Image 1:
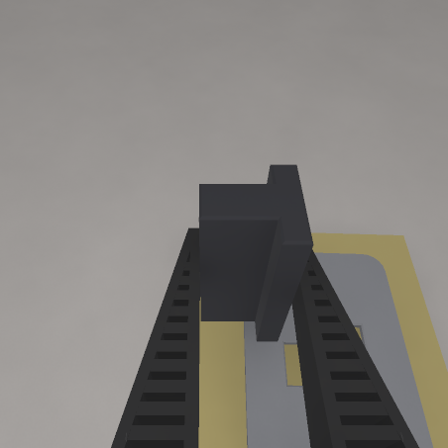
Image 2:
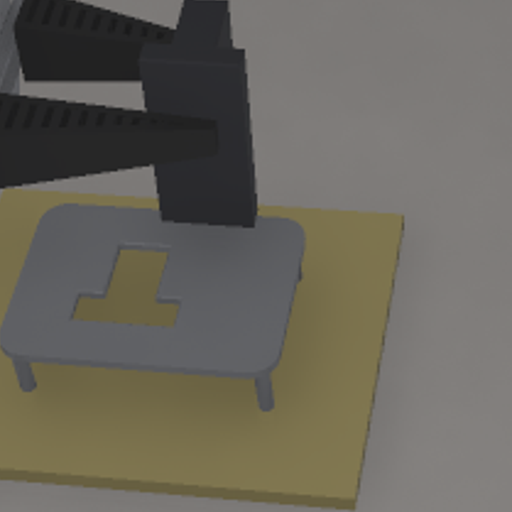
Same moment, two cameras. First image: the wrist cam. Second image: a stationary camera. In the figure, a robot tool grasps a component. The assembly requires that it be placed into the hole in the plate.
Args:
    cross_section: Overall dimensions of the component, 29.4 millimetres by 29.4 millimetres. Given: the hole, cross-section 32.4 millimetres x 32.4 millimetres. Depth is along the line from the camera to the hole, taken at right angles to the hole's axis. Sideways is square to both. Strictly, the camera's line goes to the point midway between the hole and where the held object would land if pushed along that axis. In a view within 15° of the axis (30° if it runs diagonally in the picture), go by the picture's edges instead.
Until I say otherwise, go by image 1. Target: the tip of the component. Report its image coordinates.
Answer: (237, 306)
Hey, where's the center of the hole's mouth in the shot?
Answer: (327, 364)
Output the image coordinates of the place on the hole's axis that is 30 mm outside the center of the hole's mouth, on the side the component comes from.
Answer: (351, 336)
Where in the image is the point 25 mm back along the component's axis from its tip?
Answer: (241, 275)
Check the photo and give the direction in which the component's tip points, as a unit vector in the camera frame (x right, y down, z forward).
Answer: [0.00, 0.63, 0.77]
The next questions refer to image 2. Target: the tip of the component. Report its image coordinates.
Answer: (215, 193)
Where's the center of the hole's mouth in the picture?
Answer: (132, 282)
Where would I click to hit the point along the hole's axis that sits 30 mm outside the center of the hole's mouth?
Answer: (117, 214)
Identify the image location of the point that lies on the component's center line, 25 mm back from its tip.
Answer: (209, 135)
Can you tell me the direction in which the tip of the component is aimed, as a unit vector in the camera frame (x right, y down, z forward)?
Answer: [0.01, 0.65, 0.76]
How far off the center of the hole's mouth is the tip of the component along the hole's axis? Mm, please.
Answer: 5.7 mm
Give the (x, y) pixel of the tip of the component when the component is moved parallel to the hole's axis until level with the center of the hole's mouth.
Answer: (217, 205)
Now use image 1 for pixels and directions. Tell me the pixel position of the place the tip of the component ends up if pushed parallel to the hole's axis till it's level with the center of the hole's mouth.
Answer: (236, 312)
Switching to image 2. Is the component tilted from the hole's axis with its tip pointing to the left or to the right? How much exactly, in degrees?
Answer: left, 2°
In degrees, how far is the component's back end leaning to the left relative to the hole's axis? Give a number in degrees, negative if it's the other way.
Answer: -2
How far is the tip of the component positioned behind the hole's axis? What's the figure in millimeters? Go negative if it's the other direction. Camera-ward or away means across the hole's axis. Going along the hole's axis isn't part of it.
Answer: 26.3
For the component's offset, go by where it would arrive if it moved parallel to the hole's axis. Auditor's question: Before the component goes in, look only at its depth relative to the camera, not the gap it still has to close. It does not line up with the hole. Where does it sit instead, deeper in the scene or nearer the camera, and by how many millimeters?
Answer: Deeper in the scene, 26.3 mm
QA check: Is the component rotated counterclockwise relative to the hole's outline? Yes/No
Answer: Yes
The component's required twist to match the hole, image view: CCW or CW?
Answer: CW
